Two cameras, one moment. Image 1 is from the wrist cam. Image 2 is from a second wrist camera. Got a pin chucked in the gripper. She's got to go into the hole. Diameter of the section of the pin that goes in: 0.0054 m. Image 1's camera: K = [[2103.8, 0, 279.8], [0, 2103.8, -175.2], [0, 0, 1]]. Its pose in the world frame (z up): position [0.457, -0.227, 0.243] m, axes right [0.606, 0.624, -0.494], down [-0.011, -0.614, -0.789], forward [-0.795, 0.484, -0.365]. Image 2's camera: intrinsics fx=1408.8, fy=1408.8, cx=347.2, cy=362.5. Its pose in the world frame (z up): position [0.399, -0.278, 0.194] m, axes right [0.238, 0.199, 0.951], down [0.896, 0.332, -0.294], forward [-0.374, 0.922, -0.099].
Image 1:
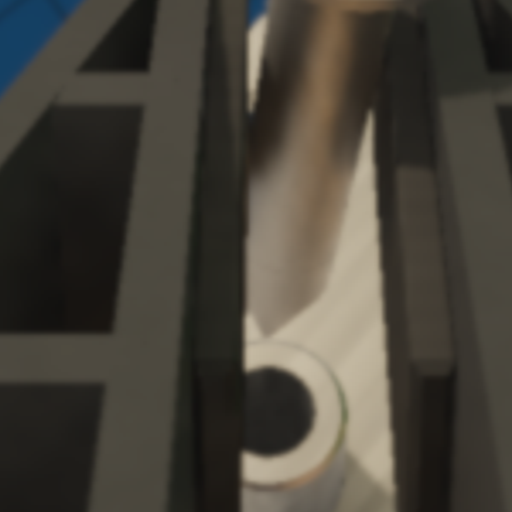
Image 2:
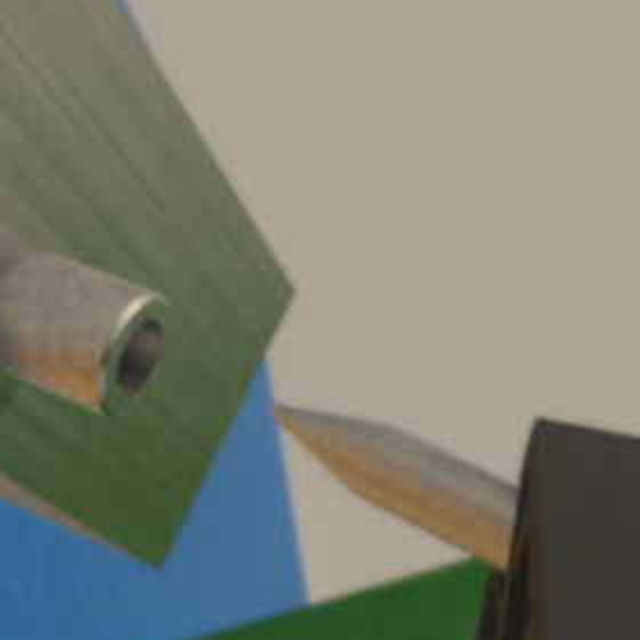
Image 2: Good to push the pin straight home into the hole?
No. Swing the pin's back end 5° up in the image and 2° closer to the camera, pivoting on its leading end. Then slide it straight in.
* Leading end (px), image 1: (267, 331)
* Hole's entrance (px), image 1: (268, 411)
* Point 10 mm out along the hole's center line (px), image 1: (267, 339)
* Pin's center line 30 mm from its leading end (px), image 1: (324, 43)
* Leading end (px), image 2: (271, 408)
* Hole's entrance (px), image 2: (139, 357)
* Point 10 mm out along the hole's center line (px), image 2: (261, 405)
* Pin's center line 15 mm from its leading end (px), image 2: (464, 505)
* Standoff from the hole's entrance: 10.7 mm
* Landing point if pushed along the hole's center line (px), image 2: (140, 356)
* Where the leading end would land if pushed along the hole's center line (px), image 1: (268, 408)
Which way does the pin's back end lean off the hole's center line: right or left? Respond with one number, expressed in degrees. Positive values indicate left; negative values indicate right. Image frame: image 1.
-5
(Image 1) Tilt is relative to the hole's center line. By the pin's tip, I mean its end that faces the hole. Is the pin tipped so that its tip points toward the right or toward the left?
Its tip points toward the left.
